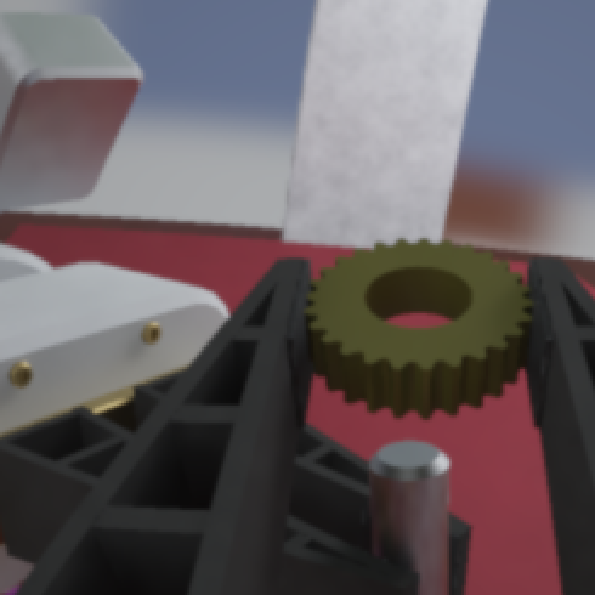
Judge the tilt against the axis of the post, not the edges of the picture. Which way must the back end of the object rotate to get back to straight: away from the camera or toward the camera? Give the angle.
Away from the camera, 21°
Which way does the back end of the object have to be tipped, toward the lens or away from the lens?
Away from the lens
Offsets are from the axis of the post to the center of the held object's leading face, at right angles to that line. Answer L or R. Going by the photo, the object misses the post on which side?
R
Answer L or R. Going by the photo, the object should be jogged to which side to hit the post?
L
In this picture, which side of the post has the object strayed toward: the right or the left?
It has strayed toward the right.
